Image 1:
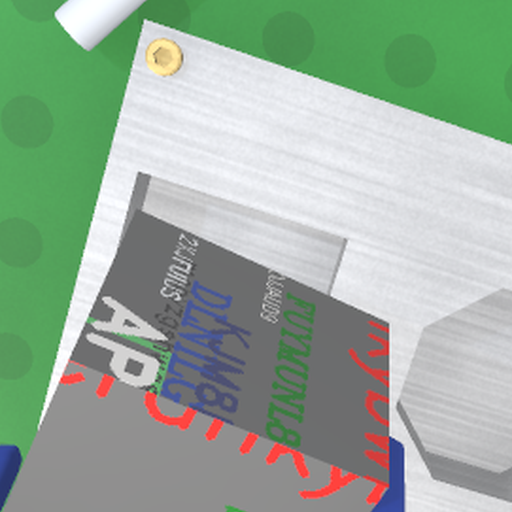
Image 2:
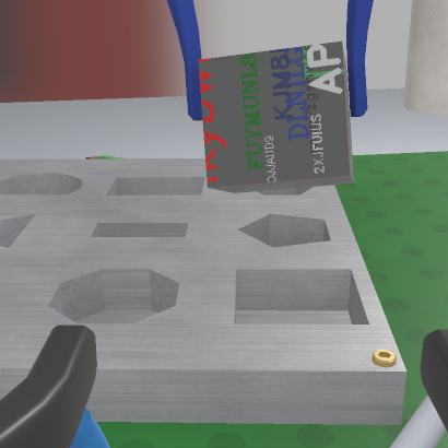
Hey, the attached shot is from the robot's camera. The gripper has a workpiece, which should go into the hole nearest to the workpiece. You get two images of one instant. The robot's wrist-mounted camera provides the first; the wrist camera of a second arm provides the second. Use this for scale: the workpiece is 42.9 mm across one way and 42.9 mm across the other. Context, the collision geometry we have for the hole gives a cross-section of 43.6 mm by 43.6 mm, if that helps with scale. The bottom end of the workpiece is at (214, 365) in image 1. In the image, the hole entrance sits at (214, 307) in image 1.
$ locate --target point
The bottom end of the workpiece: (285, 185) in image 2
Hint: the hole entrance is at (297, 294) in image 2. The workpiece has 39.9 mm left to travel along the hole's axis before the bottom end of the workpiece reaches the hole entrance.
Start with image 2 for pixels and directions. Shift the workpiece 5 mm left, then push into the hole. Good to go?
No. That move goes the wrong way. Swing the workpiece's tail end 5.5 degrees right and 20.6 degrees toward the camera, pivoting on its leading end. Roll it 9.6 degrees counterclockwise, as seen from its tail end. Shift the workpiece 5 mm right. Then slide it straight in.
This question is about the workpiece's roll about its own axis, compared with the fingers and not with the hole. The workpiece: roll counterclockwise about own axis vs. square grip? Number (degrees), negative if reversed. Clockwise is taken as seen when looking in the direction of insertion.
-30.4
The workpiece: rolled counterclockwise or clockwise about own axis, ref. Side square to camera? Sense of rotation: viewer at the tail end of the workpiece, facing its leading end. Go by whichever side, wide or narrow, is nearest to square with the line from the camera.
Clockwise
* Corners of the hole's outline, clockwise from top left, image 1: (138, 171), (348, 239), (285, 433), (83, 373)
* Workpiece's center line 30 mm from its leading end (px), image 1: (183, 490)
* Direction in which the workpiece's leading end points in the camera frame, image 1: [0.01, -0.58, 0.81]
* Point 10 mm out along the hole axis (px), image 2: (298, 268)
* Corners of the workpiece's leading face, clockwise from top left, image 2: (207, 187), (350, 175), (354, 183), (234, 193)
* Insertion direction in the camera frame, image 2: [0.02, 0.91, 0.42]
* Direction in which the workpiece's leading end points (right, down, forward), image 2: [0.07, 1.00, 0.06]
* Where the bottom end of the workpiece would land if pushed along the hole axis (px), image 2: (282, 294)
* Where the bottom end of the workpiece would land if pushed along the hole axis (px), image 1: (237, 315)
